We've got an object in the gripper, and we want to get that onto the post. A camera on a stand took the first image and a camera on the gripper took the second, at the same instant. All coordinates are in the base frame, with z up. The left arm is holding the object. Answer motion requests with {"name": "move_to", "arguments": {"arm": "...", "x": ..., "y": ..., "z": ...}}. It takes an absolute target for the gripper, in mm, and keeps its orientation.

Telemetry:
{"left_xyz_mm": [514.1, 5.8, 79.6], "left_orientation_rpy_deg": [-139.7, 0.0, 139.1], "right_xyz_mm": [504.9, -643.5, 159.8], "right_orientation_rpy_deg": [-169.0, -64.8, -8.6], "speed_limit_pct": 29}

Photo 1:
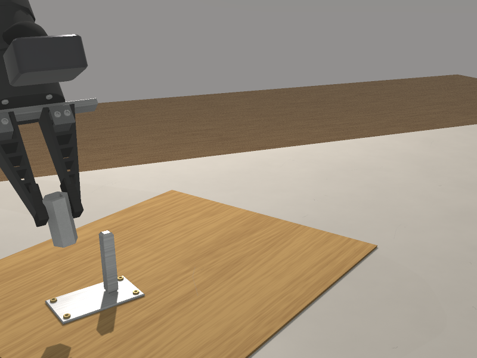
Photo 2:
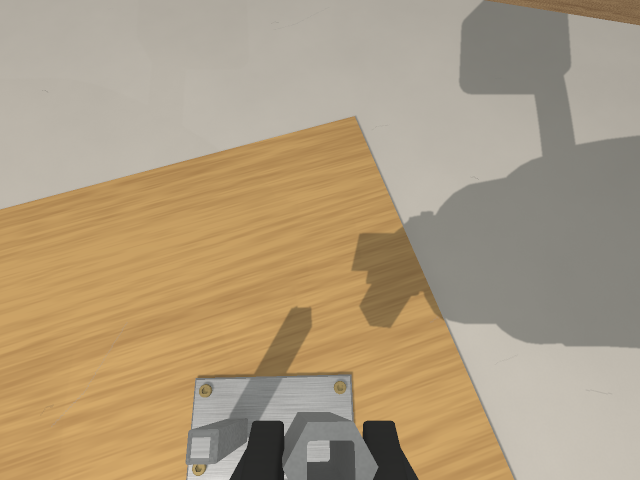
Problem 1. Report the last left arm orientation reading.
[-139.7, 0.0, 139.1]
